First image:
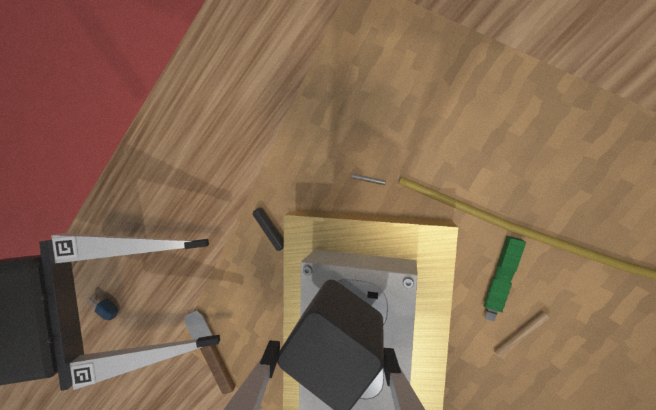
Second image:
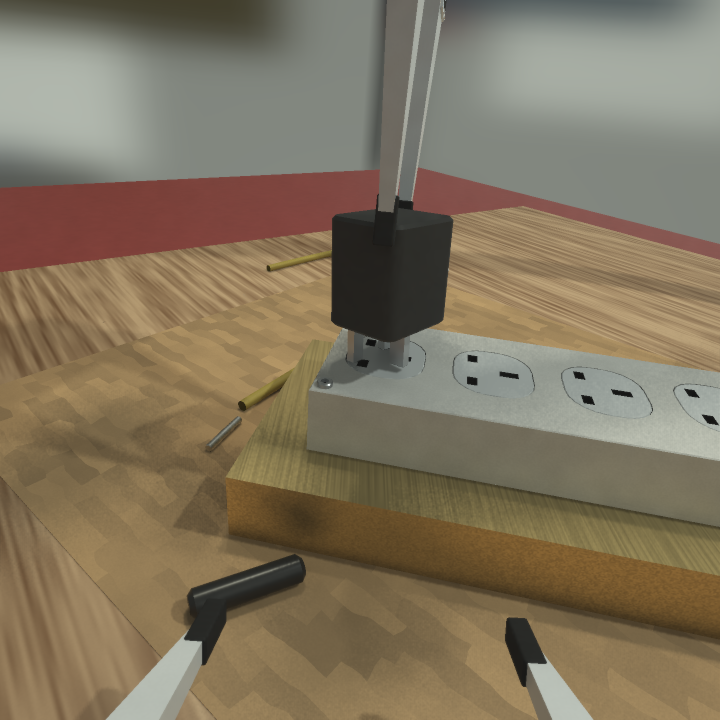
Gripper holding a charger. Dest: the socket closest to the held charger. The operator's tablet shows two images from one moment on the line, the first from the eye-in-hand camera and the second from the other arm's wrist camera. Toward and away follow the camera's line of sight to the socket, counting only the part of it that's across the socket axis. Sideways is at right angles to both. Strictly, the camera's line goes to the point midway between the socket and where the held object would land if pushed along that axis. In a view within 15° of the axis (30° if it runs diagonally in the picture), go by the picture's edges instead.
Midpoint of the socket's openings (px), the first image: (356, 306)
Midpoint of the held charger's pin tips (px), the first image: (345, 306)
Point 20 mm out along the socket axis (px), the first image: (350, 320)
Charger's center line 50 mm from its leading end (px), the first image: (333, 345)
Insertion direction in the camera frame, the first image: [0.26, -0.12, 0.96]
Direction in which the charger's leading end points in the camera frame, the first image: [0.18, -0.06, 0.98]
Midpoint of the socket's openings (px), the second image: (386, 355)
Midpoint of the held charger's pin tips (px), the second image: (385, 359)
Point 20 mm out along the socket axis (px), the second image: (390, 317)
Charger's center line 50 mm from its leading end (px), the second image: (391, 253)
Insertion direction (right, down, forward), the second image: [-0.08, 0.87, 0.48]
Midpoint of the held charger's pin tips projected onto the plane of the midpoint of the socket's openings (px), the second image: (385, 362)
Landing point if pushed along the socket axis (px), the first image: (345, 305)

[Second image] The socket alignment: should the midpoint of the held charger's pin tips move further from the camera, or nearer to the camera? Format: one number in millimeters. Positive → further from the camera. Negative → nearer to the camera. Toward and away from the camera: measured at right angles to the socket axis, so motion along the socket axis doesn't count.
7.2

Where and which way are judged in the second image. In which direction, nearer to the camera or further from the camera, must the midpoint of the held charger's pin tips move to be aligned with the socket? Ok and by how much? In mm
Further, 7.2 mm

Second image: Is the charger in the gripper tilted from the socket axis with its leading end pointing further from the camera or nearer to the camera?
Nearer

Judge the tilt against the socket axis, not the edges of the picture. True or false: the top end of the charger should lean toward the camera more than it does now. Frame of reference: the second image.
True

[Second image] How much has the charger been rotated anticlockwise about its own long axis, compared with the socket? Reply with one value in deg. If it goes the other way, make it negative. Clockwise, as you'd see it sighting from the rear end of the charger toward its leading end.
-31

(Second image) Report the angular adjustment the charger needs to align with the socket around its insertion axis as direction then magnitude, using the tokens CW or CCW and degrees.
CCW 31
